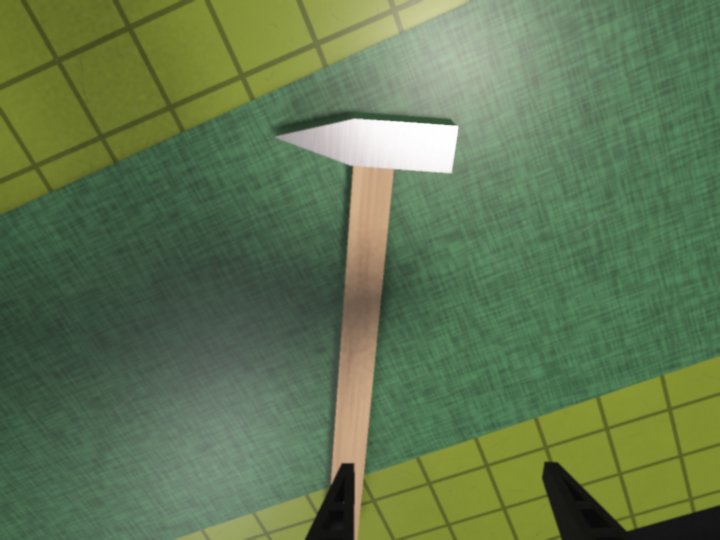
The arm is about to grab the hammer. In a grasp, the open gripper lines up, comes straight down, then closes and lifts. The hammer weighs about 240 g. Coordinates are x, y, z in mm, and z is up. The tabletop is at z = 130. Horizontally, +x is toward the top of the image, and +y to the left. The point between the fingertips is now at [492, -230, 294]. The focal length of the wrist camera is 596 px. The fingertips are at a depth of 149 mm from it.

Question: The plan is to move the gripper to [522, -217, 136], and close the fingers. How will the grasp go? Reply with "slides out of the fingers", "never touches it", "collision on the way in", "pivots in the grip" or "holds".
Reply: holds

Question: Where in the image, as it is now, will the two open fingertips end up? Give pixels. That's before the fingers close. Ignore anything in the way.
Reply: [328, 185] and [427, 185]
